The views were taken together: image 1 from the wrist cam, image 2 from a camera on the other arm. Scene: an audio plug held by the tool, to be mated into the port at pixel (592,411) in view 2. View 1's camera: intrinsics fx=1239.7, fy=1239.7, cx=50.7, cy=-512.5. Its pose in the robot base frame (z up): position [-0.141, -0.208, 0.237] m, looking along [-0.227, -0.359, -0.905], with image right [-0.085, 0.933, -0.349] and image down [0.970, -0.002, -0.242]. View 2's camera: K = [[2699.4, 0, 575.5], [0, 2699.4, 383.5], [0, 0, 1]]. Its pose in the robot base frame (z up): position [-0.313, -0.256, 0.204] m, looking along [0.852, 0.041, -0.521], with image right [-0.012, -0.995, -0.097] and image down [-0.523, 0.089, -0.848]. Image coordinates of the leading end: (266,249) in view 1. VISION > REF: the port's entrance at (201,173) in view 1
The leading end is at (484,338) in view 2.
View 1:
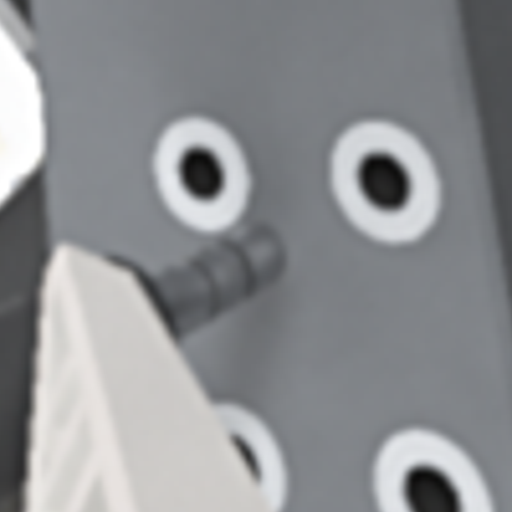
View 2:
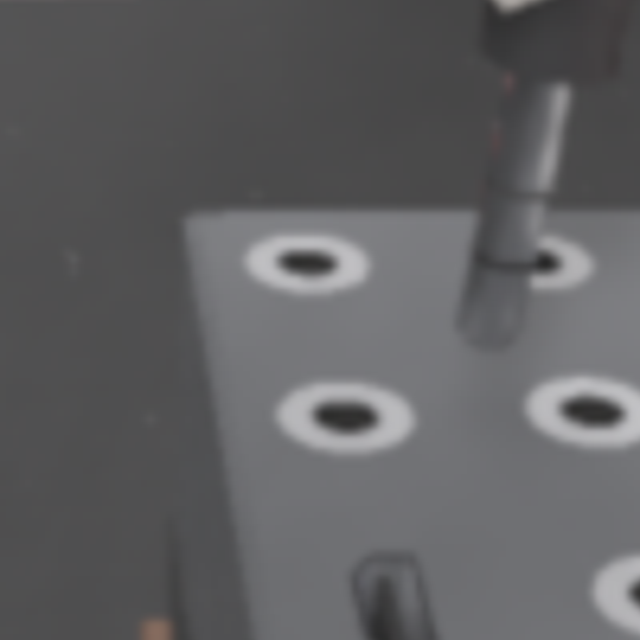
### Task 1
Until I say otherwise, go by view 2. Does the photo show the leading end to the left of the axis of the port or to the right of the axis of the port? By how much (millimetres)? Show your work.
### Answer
Leading end at (484,338), port at (592,411)
Gap along the axis ≈ 4.5 mm
Pushed straight in, it lands at (481,378)
Its miss has a component of 113.9 px to the left
Scale that way ≈ 10.34 px/mm
Offset = 113.9 / 10.34 = 11.0 mm
Final answer: left, 11.0 mm
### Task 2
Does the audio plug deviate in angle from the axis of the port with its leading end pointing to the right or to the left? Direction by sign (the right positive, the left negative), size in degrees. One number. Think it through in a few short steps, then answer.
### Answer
Leading end at (484,338)
30 mm back along its center line: (547,55)
If it were straight, that would be at (510,50)
The difference has a component of 37.0 px to the right
At about 10.96 px/mm, that's 37.0 / 10.96 = 3.4 mm
Its back end leans asin(3.4 / 30) = 7° that way, so its leading end points to the left
Final answer: -7
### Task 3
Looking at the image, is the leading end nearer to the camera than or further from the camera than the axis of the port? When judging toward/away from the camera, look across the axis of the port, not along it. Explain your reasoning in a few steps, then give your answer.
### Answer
View 2: leading end at (484,338), port at (592,411)
View 1: leading end at (266,249), port at (201,173)
Let g be the gap along the axis, d the offset away from view 2's camera, and s the offset to the right in view 2
s ≈ -11.0 mm
In view 2 it looks 5.9 mm out along the axis: 0.87 g + 0.5 d + 0.01 s = 5.9
In view 1 it looks 10.4 mm across the axis (down is positive): 0.77 d - 0.64 s = 10.4
Solving: g = 4.4 mm, d = 4.4 mm
Final answer: further
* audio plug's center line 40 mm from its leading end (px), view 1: (61,366)
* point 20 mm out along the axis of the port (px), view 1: (127,218)
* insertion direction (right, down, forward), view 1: [0.52, 0.20, 0.83]
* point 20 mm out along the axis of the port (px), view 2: (613,225)
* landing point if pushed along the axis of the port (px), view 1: (280,238)
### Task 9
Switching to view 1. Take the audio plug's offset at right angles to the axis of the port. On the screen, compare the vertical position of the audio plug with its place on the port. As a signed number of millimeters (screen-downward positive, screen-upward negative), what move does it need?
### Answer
-5.7 mm
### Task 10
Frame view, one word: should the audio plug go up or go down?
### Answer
up
